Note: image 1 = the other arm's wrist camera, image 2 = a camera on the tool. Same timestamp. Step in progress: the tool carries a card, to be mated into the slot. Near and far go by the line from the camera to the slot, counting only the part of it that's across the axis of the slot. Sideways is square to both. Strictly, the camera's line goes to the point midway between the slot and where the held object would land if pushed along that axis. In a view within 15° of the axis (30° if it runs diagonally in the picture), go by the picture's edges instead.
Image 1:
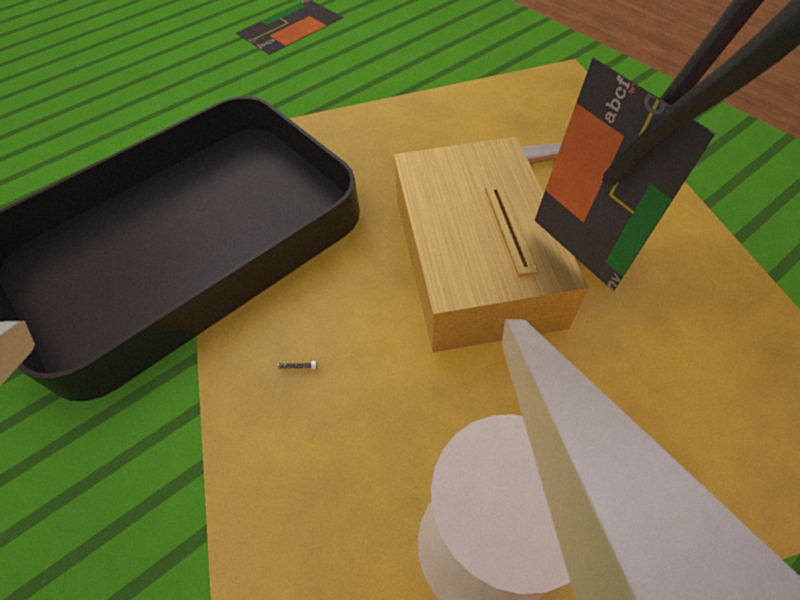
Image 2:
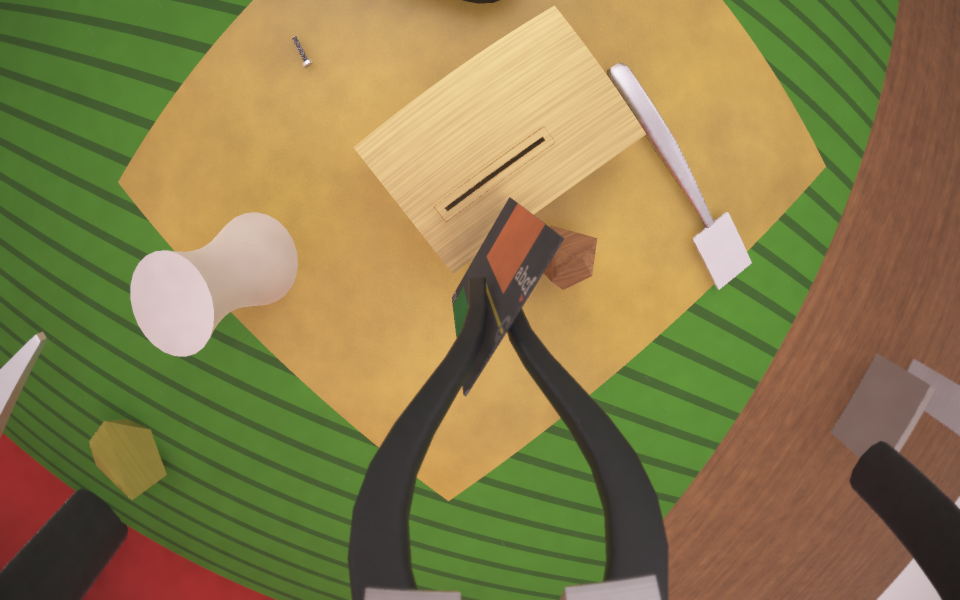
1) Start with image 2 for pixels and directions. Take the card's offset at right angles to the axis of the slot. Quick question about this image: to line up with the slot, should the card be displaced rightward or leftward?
It should be displaced rightward.
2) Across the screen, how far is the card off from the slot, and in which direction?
6.5 mm to the left
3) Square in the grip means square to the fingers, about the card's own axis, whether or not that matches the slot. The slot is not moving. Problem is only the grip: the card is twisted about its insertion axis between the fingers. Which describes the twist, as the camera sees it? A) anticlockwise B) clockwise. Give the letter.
B
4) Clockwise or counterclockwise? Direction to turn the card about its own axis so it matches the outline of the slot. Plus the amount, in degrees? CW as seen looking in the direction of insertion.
clockwise, 24°
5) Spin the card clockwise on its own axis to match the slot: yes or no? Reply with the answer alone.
yes
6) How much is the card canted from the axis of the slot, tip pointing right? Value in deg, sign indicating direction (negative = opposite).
-3
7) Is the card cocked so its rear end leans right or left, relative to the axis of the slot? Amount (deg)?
right, 3°
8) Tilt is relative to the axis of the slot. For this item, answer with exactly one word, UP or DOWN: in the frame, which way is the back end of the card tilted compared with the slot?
DOWN
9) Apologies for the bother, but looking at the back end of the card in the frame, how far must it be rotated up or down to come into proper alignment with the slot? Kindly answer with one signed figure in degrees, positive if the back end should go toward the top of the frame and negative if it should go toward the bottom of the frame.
+3°
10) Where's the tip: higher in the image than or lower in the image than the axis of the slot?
lower
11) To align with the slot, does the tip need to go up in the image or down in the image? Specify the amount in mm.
up, 34.2 mm
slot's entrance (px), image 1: (509, 225)
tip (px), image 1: (572, 254)
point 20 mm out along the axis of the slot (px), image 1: (515, 197)
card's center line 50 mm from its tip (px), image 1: (610, 173)
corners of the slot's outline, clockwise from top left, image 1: (493, 190), (497, 189), (528, 265), (524, 266)
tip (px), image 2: (480, 248)
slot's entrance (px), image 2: (494, 173)
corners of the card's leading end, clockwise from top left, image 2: (507, 199), (509, 200), (454, 295), (453, 294)
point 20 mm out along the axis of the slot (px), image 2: (498, 174)
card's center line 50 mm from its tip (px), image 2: (494, 281)
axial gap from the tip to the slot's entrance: 1.5 mm
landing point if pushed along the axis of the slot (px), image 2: (480, 247)
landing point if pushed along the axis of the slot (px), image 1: (571, 256)
